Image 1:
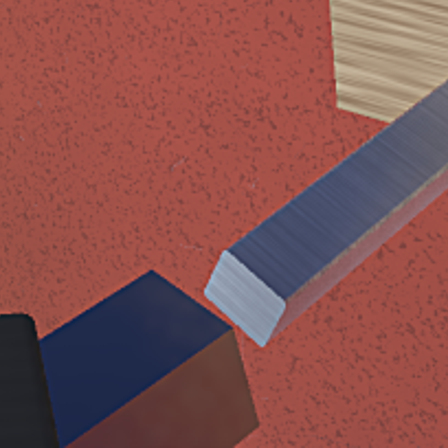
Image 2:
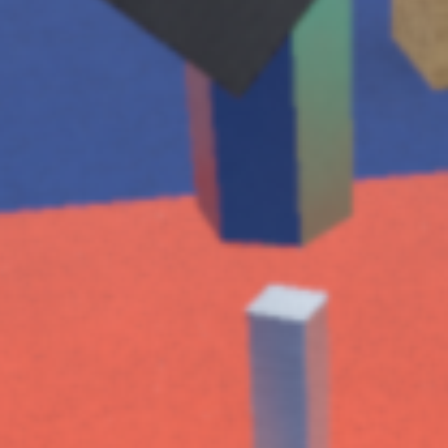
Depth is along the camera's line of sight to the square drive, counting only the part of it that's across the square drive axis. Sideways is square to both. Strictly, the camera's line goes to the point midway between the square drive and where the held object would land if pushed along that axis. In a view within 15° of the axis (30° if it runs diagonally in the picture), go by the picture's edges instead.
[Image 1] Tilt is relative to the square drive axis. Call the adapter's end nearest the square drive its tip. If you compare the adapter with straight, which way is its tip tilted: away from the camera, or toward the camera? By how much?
Away from the camera, 5.2 degrees

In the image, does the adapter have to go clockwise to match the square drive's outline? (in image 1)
Yes.

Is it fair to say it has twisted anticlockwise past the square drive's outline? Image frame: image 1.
Yes

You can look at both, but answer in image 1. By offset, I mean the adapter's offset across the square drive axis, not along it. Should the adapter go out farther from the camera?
Yes

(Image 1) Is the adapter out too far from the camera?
No

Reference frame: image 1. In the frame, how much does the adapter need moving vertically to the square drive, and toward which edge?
0.8 mm, toward the top edge

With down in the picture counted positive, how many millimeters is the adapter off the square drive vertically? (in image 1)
0.8 mm

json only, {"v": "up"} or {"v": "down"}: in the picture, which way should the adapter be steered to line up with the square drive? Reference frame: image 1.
{"v": "up"}

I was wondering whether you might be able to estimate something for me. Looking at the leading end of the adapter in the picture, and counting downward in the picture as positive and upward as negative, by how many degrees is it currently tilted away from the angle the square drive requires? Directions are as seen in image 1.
+2.8°
